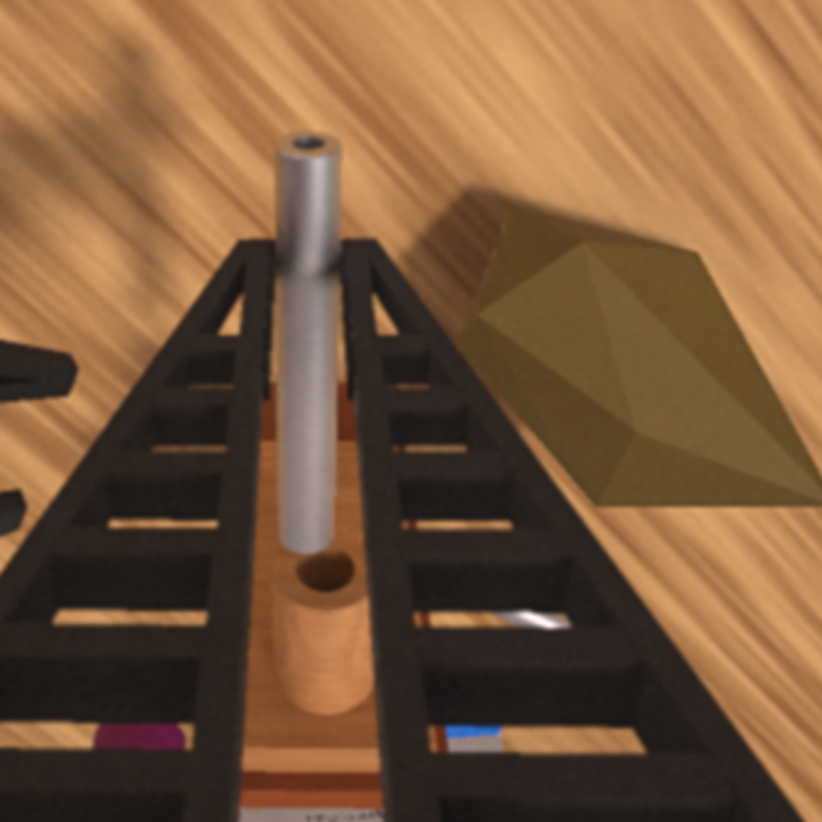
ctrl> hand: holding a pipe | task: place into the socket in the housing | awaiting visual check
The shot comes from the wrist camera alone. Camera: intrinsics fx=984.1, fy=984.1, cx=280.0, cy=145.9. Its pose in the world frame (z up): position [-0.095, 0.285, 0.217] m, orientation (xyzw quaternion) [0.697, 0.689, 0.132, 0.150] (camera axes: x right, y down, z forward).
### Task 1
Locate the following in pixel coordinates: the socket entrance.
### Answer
(325, 568)
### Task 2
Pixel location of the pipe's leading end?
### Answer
(305, 531)
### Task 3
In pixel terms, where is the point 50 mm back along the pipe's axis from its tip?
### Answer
(307, 271)
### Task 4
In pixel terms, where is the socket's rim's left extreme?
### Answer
(295, 568)
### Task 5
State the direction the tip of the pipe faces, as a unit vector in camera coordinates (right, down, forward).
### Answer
[0.01, 0.92, 0.40]
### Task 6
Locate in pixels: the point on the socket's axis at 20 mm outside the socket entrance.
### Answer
(325, 475)
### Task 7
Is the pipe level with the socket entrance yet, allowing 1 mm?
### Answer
No
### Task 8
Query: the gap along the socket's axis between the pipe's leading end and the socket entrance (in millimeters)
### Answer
8.3 mm
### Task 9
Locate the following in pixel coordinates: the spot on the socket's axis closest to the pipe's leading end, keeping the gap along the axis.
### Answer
(325, 530)
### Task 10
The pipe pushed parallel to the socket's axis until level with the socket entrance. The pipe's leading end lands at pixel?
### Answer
(306, 569)
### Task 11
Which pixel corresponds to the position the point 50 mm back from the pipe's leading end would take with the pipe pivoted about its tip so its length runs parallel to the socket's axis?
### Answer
(303, 269)
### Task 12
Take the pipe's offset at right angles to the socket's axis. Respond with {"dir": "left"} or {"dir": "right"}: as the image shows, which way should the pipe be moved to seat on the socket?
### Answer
{"dir": "right"}
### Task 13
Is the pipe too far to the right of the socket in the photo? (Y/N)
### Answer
N
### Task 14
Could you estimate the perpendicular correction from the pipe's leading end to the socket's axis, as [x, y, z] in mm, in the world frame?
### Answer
[0.0, 3.2, -0.2]
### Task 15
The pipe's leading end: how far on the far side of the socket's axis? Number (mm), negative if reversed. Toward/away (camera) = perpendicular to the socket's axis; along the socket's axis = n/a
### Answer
-0.2
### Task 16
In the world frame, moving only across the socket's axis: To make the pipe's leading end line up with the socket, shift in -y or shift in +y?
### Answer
+y
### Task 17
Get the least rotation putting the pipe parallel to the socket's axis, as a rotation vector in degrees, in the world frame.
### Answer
[0, -1, 1]
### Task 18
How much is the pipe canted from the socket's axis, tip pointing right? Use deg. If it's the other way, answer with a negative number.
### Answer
-1
